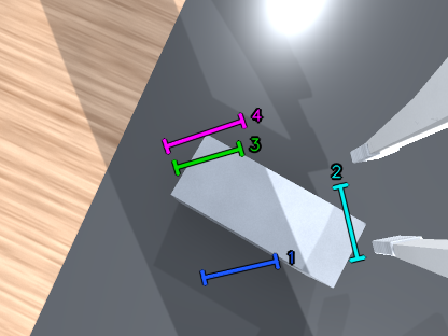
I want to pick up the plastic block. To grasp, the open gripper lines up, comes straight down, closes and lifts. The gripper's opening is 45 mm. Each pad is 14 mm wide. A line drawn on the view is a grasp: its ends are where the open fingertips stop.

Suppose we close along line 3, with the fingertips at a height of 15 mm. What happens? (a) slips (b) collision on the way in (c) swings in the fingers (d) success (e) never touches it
a
